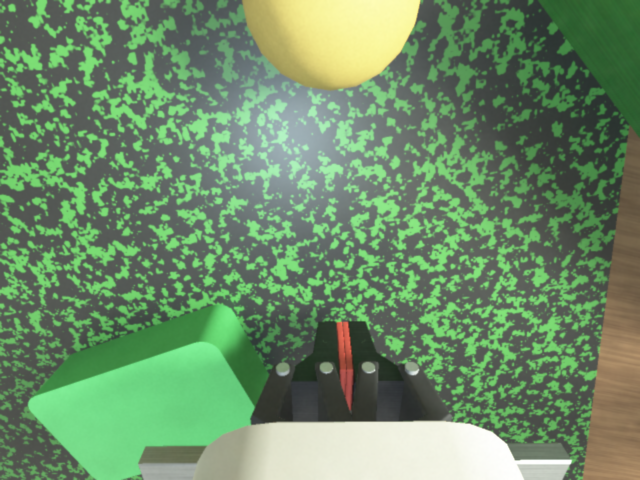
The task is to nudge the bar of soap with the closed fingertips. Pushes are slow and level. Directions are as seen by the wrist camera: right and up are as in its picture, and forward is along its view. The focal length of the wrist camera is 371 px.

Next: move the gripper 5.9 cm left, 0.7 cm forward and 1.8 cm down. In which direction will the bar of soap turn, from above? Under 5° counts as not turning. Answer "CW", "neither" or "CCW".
neither
